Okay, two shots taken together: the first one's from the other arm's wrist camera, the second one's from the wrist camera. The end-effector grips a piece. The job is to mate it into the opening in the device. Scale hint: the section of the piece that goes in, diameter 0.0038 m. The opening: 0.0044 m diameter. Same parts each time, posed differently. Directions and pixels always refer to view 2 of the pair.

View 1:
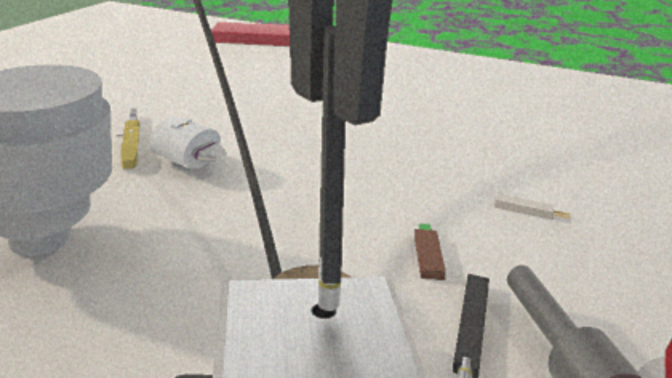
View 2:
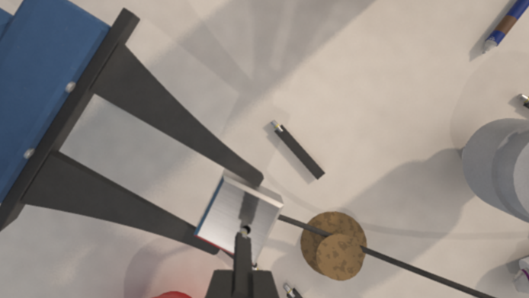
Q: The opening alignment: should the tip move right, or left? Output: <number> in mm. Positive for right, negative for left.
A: 1.6

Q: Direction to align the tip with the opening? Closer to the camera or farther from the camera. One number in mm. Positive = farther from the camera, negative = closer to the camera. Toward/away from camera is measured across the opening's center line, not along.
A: 0.0

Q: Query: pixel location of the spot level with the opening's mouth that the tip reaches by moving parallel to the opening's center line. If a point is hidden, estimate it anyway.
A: (243, 230)

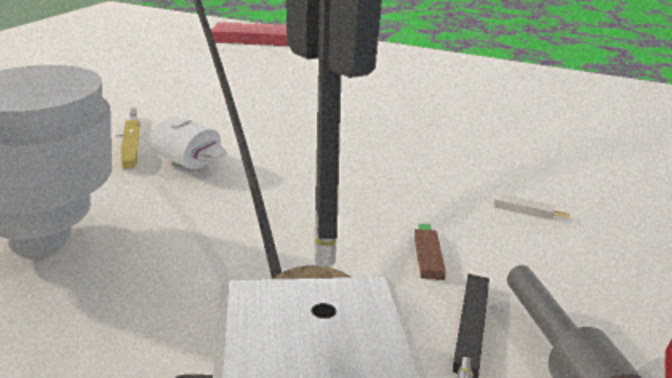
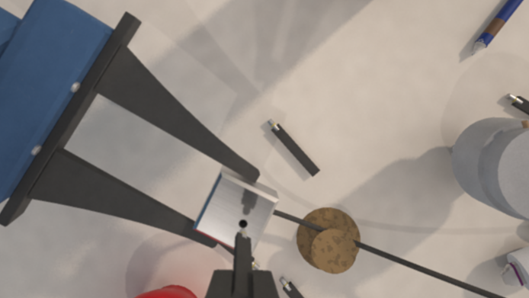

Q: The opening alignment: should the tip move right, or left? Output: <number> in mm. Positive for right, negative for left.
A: 0.0

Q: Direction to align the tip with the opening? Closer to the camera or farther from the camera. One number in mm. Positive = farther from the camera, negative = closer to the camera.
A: 0.0

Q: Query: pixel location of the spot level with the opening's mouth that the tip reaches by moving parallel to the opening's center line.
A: (243, 223)
